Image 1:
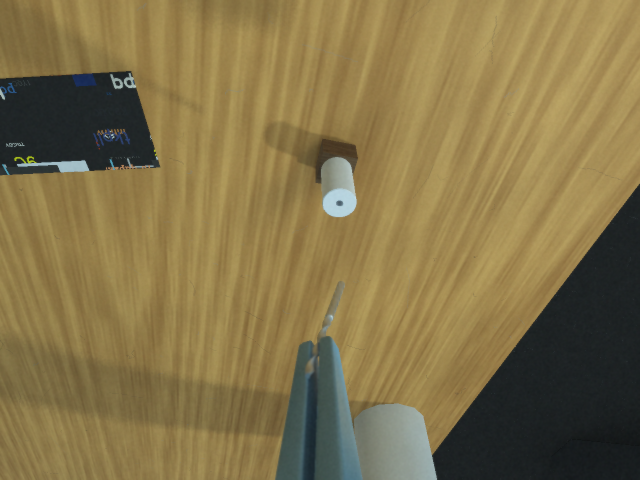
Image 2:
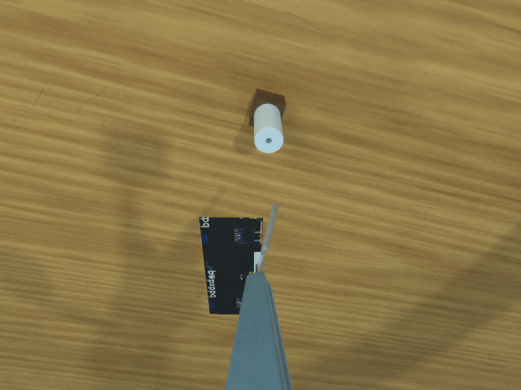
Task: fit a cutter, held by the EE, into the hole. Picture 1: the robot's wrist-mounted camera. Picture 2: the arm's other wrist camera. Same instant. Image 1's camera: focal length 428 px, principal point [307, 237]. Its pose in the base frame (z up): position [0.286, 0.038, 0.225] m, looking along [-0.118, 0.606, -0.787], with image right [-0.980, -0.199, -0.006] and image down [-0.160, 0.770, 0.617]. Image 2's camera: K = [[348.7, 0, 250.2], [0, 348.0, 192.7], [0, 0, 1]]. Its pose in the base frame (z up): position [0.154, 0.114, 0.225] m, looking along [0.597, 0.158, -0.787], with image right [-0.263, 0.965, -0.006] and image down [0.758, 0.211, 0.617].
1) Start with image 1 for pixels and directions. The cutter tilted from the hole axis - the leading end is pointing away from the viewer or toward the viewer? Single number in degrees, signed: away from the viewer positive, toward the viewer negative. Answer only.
14.5
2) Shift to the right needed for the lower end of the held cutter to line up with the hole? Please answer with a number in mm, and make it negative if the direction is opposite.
2
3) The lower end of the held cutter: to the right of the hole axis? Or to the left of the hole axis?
Left
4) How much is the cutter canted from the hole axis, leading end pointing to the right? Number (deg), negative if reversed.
12.8
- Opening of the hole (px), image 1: [339, 203]
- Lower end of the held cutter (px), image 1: [341, 283]
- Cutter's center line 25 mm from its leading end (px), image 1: [327, 320]
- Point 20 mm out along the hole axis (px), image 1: [341, 228]
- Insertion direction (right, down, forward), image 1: [0.01, -0.62, 0.79]
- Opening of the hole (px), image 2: [268, 141]
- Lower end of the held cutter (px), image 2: [275, 205]
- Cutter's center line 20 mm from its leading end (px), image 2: [266, 242]
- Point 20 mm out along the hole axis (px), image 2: [270, 159]
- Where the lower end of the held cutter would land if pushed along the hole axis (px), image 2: [270, 144]
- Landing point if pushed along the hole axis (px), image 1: [335, 205]
